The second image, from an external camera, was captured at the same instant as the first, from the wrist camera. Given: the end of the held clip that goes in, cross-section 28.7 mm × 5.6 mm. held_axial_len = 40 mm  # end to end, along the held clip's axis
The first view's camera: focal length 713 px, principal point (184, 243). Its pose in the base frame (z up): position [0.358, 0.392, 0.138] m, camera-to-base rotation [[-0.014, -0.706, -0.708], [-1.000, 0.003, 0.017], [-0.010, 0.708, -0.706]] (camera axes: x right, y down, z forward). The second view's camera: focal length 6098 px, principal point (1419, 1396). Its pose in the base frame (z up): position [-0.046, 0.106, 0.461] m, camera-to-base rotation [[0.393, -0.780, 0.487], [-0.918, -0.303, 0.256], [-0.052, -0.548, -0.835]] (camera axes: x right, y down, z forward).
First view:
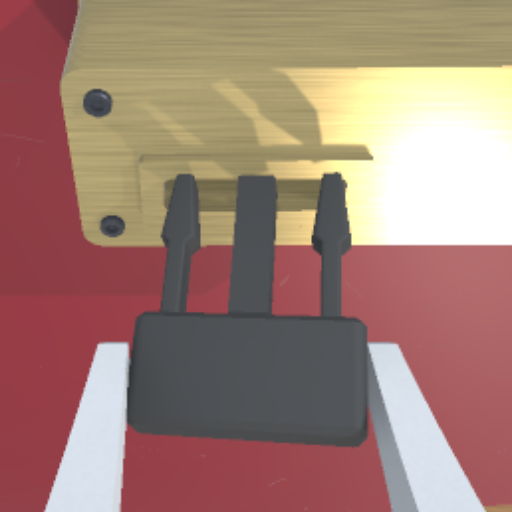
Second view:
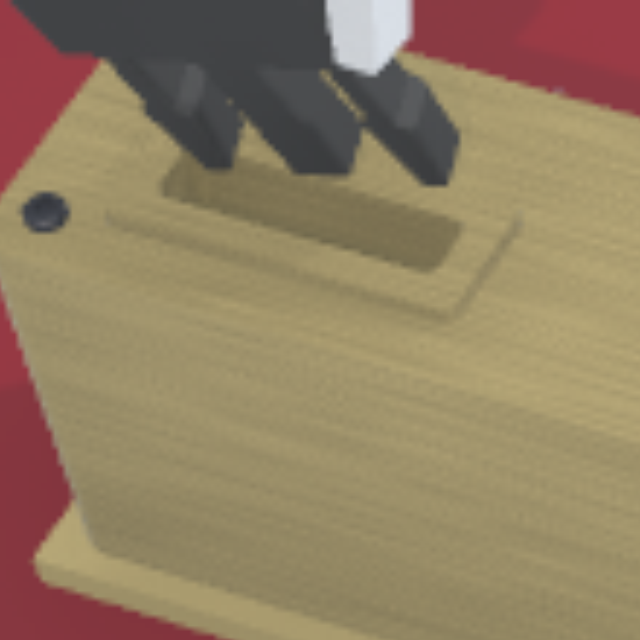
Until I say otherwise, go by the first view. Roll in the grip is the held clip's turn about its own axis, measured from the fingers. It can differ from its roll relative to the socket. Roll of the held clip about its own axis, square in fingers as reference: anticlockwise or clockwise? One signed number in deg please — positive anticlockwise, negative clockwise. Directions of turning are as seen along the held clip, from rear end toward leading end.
+10
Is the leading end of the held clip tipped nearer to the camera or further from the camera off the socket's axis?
Nearer
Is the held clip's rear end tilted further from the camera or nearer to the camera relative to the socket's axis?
Further
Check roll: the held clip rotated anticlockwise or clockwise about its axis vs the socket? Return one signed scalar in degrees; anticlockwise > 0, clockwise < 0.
+9
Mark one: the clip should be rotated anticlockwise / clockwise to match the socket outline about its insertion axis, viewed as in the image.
clockwise
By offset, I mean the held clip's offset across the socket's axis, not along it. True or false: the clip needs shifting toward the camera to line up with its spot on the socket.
False
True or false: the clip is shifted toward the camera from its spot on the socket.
True
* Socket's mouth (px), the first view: (254, 195)
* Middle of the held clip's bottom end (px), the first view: (258, 182)
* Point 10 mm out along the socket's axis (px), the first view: (258, 237)
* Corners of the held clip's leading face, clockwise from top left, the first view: (175, 174), (341, 172), (341, 191), (182, 192)
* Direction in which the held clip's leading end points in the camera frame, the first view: [0.10, -0.89, 0.44]
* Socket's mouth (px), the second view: (310, 208)
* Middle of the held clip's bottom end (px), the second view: (332, 152)
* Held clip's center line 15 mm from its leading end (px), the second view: (262, 73)
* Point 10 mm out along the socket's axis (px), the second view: (288, 131)
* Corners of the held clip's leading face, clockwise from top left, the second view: (218, 117), (462, 133), (447, 187), (203, 170)
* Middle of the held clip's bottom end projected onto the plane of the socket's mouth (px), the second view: (338, 172)
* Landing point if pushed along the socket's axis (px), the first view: (257, 172)
